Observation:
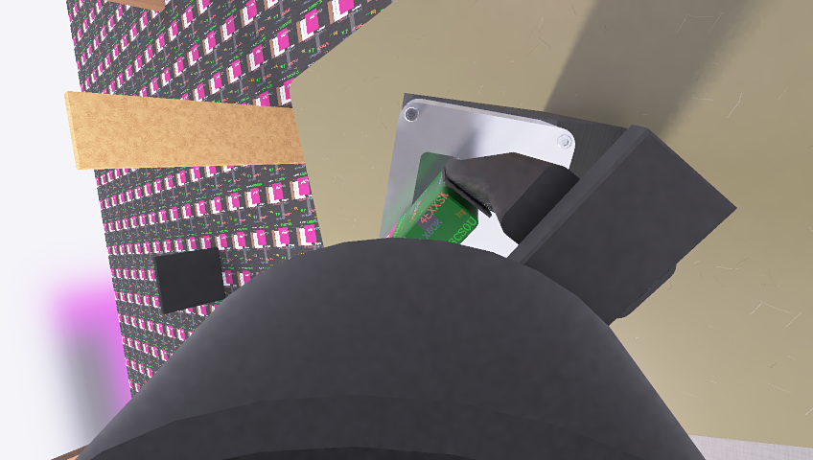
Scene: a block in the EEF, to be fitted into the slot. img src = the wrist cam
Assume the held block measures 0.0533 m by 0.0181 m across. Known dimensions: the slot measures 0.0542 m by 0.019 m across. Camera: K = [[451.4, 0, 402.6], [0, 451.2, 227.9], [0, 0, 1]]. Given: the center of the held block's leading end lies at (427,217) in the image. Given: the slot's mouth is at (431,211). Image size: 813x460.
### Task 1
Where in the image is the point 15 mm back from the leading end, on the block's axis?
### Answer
(423,229)

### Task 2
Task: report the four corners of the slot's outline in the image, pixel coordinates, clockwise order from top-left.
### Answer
(421,150), (463,158), (439,266), (401,259)

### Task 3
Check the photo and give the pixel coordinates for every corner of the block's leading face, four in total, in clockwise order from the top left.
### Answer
(449,163), (479,187), (407,266), (380,245)

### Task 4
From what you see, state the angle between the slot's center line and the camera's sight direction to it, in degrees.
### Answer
16

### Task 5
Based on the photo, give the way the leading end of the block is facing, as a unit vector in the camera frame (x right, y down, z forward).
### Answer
[0.15, -0.38, 0.91]

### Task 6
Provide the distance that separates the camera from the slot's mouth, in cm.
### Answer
21.3 cm

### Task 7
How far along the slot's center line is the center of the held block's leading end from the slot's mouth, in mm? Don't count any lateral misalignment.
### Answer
7 mm

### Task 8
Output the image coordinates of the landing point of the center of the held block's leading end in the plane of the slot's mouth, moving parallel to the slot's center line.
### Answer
(427,213)

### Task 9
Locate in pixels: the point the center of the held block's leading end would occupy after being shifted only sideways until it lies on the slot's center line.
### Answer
(431,215)

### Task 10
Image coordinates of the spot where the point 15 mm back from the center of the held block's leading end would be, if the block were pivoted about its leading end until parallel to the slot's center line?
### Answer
(427,227)

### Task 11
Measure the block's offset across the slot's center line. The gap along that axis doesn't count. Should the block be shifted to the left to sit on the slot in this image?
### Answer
No

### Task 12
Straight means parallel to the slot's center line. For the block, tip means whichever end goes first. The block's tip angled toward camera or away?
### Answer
toward

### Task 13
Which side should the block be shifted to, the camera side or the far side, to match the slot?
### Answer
The camera side, 1 mm.

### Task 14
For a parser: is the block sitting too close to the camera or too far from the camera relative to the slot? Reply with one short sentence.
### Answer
It is too far from the camera.

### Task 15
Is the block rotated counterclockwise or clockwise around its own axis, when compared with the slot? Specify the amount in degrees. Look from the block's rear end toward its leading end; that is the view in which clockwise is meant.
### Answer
28° clockwise

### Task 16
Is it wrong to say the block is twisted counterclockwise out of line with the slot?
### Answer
Yes
